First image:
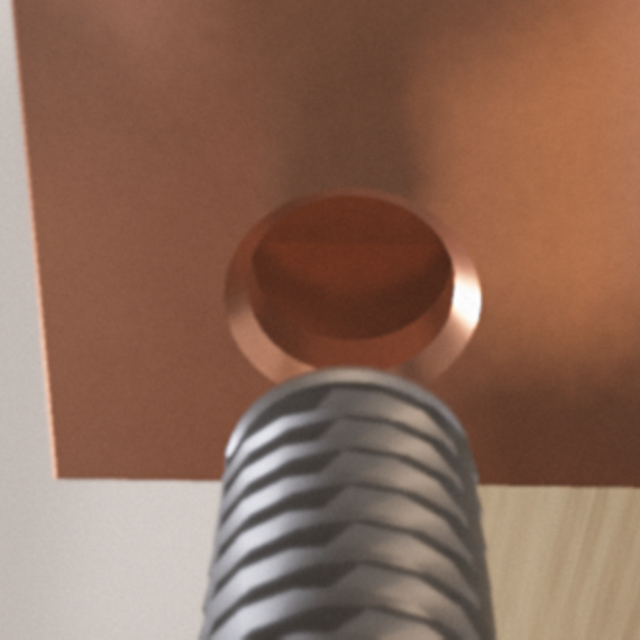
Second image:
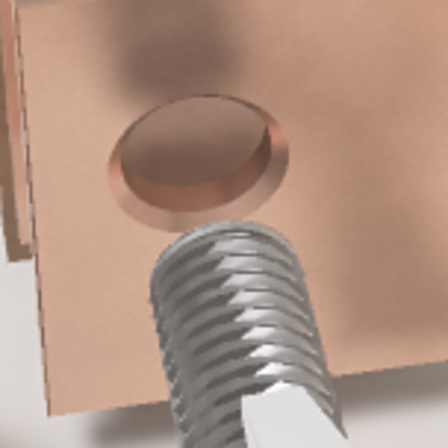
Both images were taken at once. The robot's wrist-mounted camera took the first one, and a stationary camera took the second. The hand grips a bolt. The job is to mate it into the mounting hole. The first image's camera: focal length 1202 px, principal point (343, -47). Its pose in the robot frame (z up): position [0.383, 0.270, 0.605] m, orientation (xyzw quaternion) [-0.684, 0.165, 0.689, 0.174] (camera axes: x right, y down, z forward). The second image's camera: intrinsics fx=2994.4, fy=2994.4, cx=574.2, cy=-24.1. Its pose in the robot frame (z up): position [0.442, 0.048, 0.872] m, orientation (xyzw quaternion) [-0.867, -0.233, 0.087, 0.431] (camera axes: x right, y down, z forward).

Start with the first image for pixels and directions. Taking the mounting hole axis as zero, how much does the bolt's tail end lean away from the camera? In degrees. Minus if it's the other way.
0
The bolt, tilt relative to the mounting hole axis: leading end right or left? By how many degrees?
0°
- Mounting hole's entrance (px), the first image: (351, 299)
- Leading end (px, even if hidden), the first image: (349, 462)
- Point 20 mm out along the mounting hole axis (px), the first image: (349, 451)
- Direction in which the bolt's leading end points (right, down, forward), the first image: [0.01, -0.33, 0.94]
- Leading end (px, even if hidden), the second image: (223, 273)
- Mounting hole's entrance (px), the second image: (198, 165)
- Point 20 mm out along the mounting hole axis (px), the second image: (222, 267)
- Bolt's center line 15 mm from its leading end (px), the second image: (242, 355)
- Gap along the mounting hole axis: 21.2 mm
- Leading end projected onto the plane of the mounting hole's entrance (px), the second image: (198, 165)
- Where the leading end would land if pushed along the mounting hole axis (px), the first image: (351, 299)
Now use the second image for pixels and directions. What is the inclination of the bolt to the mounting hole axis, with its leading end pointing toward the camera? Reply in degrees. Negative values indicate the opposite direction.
0
